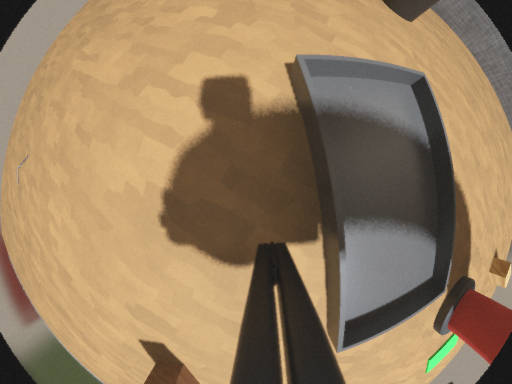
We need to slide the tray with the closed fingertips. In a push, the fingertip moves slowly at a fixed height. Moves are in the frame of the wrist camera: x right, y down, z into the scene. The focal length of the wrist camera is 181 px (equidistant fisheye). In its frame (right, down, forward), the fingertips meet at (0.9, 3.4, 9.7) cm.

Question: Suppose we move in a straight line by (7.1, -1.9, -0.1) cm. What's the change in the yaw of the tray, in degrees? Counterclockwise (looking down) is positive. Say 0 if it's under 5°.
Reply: 0

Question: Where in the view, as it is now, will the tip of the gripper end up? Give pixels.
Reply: (380, 216)
